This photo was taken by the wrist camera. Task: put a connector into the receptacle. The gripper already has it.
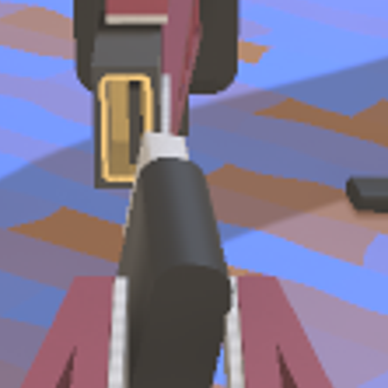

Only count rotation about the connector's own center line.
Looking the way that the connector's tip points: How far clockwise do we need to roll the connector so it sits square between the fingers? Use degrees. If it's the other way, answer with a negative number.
-12

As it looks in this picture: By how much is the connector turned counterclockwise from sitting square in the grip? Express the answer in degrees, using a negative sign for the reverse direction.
-12

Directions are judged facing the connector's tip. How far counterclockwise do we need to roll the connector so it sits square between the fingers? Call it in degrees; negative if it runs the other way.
-12
